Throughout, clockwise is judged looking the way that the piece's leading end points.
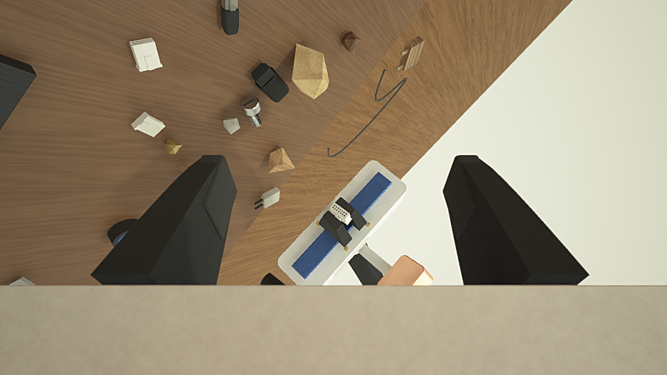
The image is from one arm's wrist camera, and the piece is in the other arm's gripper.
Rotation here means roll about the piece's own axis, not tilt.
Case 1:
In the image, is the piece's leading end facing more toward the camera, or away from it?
Toward

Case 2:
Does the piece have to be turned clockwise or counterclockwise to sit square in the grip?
Counterclockwise
